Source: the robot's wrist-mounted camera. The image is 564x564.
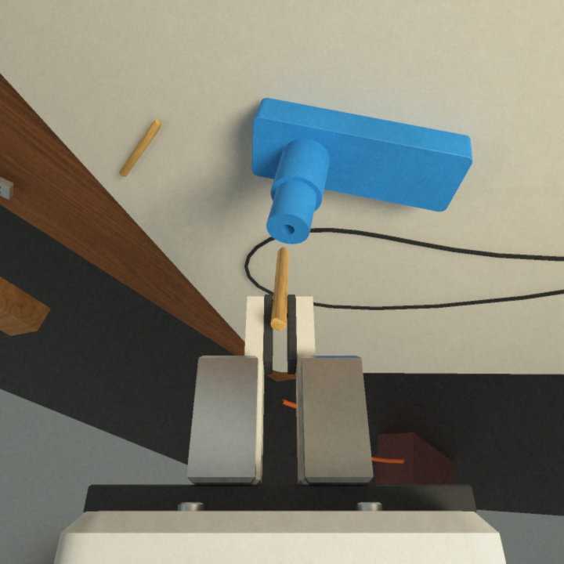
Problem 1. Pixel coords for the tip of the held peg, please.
[283, 250]

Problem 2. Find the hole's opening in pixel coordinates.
[287, 229]

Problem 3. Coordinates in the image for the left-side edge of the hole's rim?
[281, 227]

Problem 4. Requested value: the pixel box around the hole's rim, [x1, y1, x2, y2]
[281, 224, 294, 234]

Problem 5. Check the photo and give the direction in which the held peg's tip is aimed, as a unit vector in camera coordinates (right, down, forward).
[0.03, -0.50, 0.87]

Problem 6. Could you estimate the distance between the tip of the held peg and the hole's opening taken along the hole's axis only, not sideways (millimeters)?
10.1 mm

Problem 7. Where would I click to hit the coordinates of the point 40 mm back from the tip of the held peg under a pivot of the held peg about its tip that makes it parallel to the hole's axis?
[257, 353]

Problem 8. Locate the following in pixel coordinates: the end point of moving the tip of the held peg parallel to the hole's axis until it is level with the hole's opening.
[288, 229]

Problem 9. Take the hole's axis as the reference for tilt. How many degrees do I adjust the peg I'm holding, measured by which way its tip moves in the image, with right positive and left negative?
4°

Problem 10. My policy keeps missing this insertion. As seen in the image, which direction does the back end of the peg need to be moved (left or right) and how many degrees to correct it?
Left, 4 degrees

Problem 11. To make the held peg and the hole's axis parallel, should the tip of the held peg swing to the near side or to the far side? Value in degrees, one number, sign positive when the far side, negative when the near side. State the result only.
-26

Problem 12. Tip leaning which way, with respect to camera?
Away from the camera.
